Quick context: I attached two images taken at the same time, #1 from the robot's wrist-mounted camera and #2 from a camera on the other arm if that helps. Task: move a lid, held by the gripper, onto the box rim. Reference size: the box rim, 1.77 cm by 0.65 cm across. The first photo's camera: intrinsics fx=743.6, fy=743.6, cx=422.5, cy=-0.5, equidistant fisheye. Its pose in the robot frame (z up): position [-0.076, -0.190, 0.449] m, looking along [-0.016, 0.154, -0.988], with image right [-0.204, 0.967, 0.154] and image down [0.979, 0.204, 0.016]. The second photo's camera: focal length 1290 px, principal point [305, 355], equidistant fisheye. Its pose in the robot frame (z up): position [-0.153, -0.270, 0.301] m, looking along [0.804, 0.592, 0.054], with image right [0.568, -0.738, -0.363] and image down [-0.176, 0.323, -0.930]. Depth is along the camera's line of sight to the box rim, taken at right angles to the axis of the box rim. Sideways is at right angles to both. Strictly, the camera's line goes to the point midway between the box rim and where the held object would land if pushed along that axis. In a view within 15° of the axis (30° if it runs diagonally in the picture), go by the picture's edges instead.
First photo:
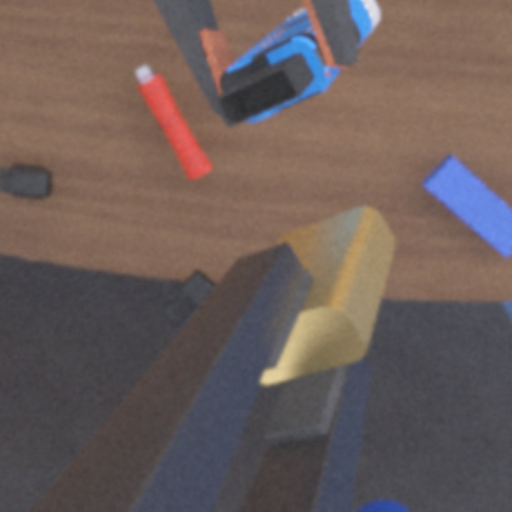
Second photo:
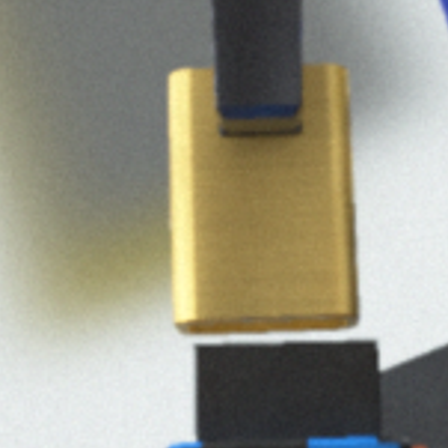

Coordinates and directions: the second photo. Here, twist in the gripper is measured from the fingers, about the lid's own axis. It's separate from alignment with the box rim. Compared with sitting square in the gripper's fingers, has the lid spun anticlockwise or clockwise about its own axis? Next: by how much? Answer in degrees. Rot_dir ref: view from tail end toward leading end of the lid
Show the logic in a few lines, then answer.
Across its leading end, its midline runs from [175, 330] to [359, 323]
Square in the fingers, that would run from [175, 330] to [359, 323]
So it's rolled about 0°
=> 0°
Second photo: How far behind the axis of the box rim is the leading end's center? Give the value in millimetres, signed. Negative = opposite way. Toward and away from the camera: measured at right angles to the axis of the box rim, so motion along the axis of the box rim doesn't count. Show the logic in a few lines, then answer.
The second photo: leading end at [267, 326], box rim at [286, 345]
The first photo: leading end at [335, 243], box rim at [256, 97]
Let g be the gap along the axis, d the offset away from the second photo's camera, and s the offset to the right in the second photo
s ≈ -2.0 mm
In the second photo it looks 2.3 mm out along the axis: 0.99 g - 0.13 d = 2.3
In the first photo it looks 29.9 mm across the axis (down is positive): 0.95 d - 0.3 s = 29.9
Solving: g = 6.4 mm, d = 30.8 mm
=> 30.8
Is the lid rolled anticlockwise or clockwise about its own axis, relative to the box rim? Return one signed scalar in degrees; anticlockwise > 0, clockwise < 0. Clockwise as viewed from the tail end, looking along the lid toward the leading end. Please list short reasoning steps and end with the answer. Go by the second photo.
Across its leading end, its midline runs from [175, 330] to [359, 323]
Matched to the box rim, that would run from [175, 330] to [359, 323]
So it's rolled about 0°
=> 0
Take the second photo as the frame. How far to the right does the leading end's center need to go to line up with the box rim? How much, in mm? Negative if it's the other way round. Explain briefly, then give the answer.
Leading end at [267, 326], box rim at [286, 345]
Gap along the axis ≈ 6.3 mm
Pushed straight on, it lands at [268, 378]
Its miss has a component of 18.1 px to the left
Scale that way ≈ 9.19 px/mm
Offset = 18.1 / 9.19 = 2.0 mm
=> 2.0
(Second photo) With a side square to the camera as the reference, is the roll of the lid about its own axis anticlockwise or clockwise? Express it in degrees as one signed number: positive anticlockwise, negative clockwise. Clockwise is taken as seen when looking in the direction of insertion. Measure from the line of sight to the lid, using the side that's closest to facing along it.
-1
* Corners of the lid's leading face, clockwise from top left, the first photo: [272, 237], [373, 200], [401, 248], [301, 282]
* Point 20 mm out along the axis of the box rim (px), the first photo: [216, 138]
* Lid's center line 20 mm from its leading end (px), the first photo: [310, 305]
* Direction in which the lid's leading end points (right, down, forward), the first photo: [0.11, -0.23, 0.97]
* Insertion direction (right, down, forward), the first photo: [0.13, -0.22, 0.97]
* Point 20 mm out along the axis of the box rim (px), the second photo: [281, 145]
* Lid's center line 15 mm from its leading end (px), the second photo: [263, 206]
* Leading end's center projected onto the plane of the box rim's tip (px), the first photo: [343, 227]
